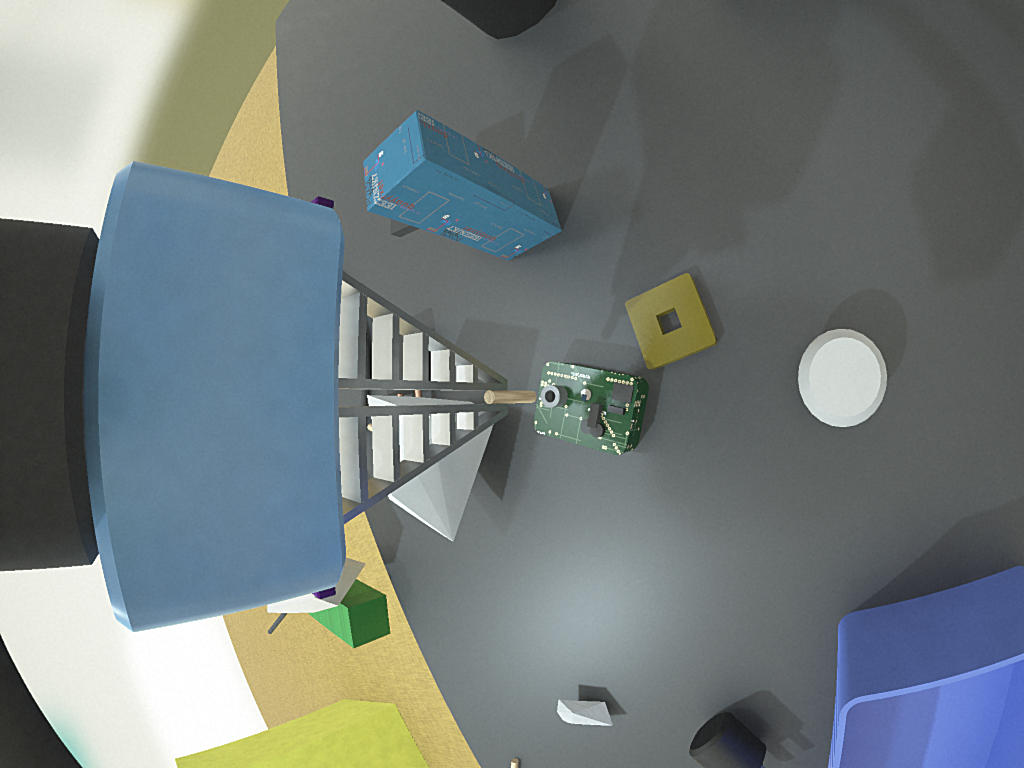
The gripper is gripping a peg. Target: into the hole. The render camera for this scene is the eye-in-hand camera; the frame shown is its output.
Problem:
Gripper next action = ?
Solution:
It's lined up and straight, so push it straight in.
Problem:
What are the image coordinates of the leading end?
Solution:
(531, 396)
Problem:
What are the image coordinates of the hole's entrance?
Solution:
(550, 396)
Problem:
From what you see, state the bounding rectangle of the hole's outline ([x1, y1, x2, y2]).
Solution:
[544, 390, 555, 402]
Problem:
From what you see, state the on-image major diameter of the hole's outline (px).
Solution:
13 px
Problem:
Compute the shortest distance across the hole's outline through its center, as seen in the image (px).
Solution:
11 px
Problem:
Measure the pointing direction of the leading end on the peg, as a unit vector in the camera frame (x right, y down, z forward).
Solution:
[0.60, 0.02, 0.80]
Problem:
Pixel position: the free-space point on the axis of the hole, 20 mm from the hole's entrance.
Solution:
(525, 396)
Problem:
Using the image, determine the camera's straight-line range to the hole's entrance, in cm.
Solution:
20.5 cm
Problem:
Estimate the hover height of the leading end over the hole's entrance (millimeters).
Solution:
15.2 mm
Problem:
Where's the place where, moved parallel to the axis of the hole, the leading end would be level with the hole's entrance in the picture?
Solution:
(550, 396)
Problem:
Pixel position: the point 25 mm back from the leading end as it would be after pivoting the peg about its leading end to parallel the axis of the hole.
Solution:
(495, 397)
